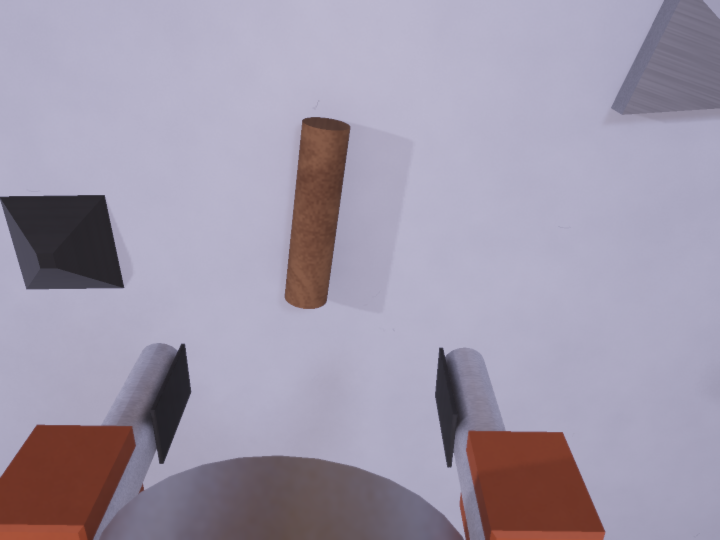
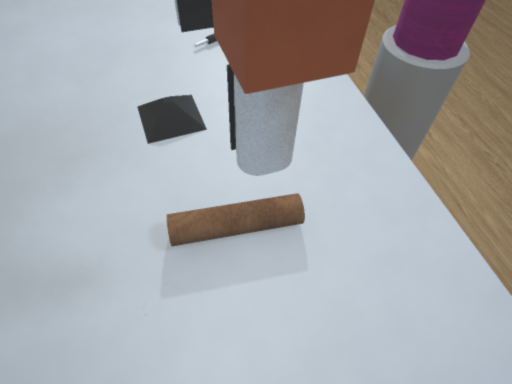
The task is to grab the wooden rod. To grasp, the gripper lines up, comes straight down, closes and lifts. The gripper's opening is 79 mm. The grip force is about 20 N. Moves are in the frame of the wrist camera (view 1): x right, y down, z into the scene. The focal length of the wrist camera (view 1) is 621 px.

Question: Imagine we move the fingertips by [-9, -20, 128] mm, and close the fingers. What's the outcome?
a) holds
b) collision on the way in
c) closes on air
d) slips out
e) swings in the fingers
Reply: a

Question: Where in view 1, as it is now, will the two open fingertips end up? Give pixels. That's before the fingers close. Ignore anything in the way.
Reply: [239, 291] and [390, 293]

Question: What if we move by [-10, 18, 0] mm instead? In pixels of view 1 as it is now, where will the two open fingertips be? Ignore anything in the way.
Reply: [156, 423] and [404, 427]

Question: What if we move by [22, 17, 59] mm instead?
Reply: [280, 387] and [471, 390]

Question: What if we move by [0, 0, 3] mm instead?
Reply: [191, 366] and [435, 370]

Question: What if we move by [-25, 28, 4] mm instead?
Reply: [115, 451] and [359, 455]

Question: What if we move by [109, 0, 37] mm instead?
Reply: [504, 352] and [712, 355]

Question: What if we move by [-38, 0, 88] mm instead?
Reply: [157, 337] and [329, 340]

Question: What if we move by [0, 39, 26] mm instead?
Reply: [208, 464] and [428, 467]

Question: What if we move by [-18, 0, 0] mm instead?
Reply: [133, 368] and [381, 371]
